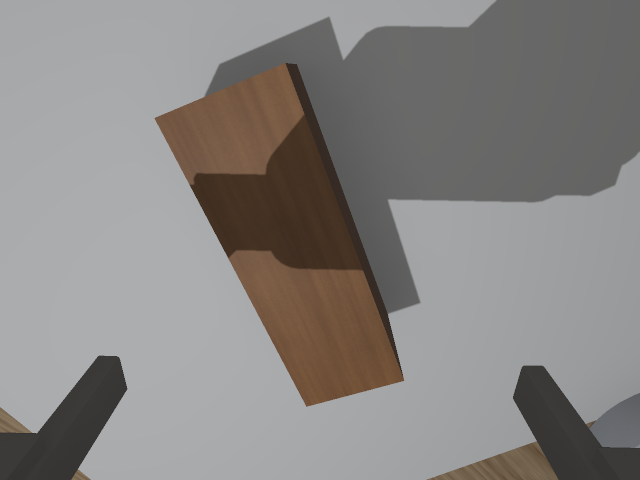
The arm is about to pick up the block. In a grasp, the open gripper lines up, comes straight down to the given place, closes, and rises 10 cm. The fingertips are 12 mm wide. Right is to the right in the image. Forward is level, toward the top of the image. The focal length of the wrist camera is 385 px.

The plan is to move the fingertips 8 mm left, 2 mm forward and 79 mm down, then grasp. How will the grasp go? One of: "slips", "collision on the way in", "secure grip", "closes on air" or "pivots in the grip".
secure grip
